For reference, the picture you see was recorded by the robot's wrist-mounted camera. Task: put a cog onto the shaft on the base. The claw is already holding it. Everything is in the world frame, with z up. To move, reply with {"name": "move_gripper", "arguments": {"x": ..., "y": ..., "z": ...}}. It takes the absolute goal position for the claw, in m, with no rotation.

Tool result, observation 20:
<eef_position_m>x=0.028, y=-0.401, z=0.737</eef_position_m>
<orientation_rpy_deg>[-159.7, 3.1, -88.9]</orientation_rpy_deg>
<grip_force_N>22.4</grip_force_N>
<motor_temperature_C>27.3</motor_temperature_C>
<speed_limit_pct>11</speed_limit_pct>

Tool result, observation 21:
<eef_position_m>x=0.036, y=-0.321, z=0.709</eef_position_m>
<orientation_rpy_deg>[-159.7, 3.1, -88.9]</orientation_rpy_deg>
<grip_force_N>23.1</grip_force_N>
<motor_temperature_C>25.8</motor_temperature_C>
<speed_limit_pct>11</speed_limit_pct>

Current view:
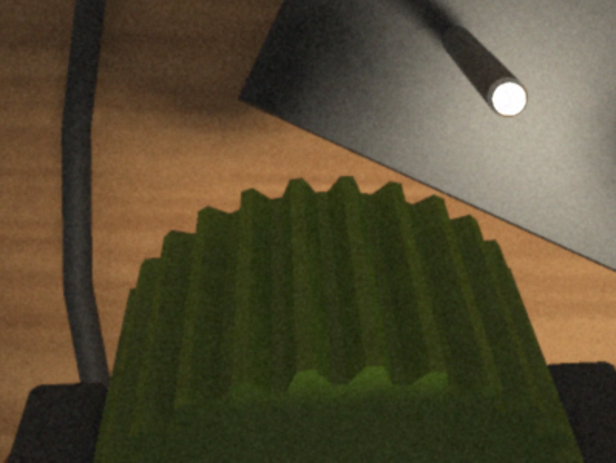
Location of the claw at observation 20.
x=0.028, y=-0.401, z=0.737
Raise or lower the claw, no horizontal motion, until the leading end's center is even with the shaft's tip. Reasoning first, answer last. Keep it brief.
Now at x=0.036, y=-0.321, z=0.709
Move by x=0.000, y=0.000, z=-0.016
x: 0.036 + 0.000 = 0.036
y: -0.321 + 0.000 = -0.321
z: 0.709 - 0.016 = 0.693
Final answer: {"name": "move_gripper", "arguments": {"x": 0.036, "y": -0.321, "z": 0.693}}
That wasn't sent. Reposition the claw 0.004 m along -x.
{"name": "move_gripper", "arguments": {"x": 0.032, "y": -0.321, "z": 0.709}}
